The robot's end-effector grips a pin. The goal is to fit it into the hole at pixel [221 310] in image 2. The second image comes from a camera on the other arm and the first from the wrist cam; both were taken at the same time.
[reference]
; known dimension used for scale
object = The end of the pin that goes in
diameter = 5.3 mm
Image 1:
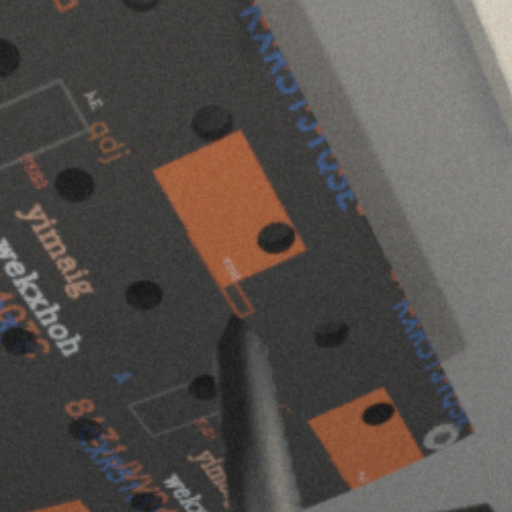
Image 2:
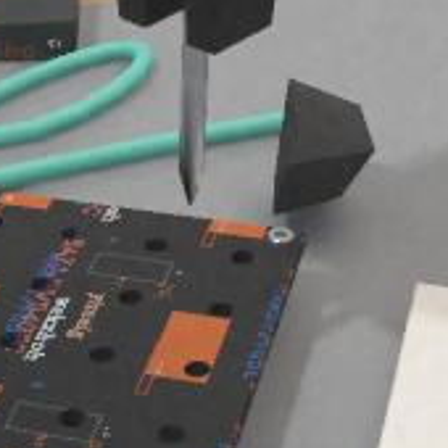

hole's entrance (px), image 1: (212, 123)
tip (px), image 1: (234, 316)
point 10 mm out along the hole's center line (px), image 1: (218, 152)
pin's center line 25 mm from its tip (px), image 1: (257, 461)
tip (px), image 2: (190, 205)
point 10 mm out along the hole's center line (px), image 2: (220, 274)
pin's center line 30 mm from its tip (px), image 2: (194, 73)
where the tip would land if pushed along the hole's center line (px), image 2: (192, 330)
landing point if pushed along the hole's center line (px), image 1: (211, 184)

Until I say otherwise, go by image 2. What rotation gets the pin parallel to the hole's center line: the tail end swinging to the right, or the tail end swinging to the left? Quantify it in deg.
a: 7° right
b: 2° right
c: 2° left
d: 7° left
c

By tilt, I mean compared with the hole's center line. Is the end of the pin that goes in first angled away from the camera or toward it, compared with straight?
toward

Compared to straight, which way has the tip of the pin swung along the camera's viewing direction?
Toward the camera

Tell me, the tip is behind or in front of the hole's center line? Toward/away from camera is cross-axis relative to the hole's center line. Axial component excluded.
in front

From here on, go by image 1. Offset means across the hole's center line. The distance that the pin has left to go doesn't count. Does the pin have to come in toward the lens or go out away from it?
in
